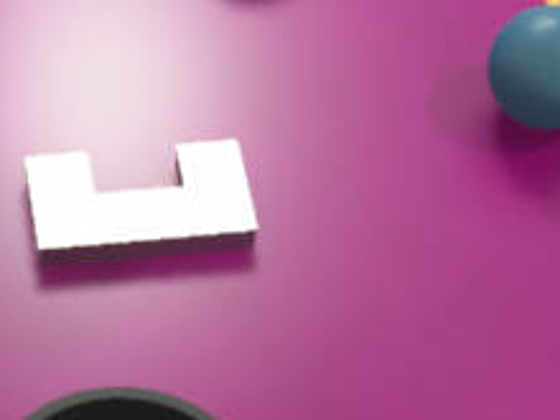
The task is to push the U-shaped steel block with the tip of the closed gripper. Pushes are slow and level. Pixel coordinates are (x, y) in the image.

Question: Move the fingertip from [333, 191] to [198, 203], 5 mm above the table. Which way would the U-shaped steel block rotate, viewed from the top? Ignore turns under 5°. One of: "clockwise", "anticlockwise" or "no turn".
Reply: no turn
